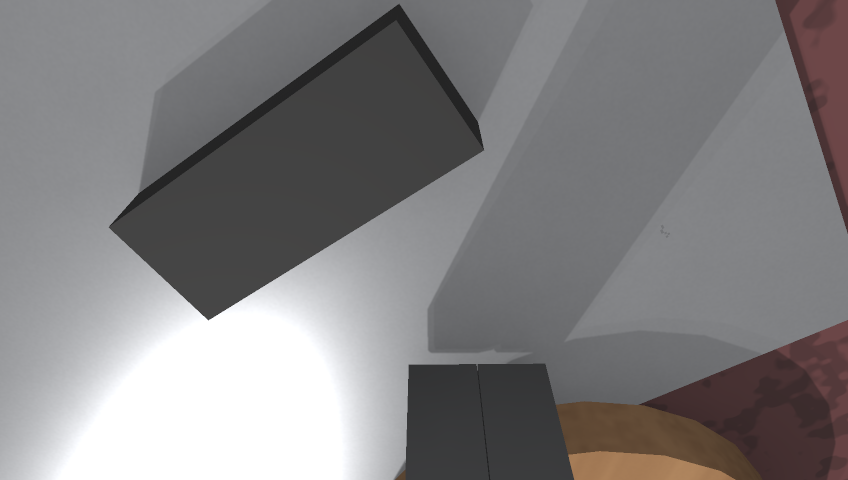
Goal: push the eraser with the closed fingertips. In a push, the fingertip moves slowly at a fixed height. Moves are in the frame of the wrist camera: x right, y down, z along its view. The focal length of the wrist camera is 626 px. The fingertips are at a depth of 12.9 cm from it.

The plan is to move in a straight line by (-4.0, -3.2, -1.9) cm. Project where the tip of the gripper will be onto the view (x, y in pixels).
(258, 219)

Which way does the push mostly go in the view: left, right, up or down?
left

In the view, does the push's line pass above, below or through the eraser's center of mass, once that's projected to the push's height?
Below it

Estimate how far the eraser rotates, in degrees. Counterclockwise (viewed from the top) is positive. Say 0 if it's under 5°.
-31
